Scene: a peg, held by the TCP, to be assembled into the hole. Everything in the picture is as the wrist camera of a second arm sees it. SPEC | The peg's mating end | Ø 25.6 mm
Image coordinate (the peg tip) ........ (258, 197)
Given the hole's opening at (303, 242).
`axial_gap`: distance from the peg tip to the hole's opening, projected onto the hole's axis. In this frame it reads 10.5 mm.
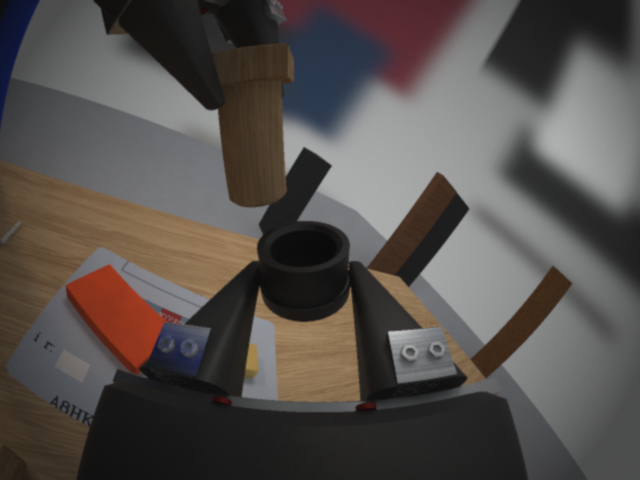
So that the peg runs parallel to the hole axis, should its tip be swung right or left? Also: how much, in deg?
0 degrees

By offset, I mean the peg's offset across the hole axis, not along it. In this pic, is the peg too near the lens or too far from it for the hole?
Too far

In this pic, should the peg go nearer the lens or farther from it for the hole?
Nearer
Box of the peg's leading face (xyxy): [234, 188, 282, 207]
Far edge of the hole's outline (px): (299, 226)
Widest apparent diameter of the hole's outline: 68 px
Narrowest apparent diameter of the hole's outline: 37 px
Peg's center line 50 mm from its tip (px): (248, 81)
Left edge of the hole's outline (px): (269, 246)
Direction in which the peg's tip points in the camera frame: [0.00, 0.84, 0.54]
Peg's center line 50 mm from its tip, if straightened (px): (248, 81)
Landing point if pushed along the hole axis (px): (260, 218)
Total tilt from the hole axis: 0 degrees
